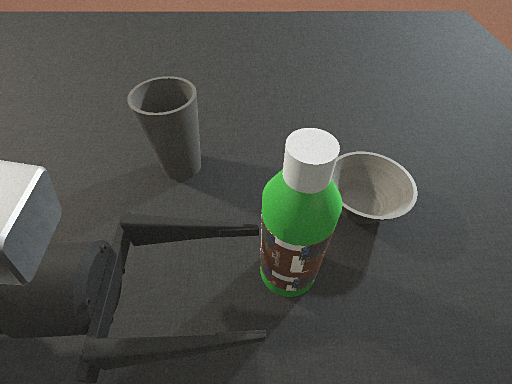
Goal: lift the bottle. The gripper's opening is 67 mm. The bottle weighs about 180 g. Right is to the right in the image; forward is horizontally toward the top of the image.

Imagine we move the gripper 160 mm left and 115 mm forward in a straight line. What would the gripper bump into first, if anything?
Nothing
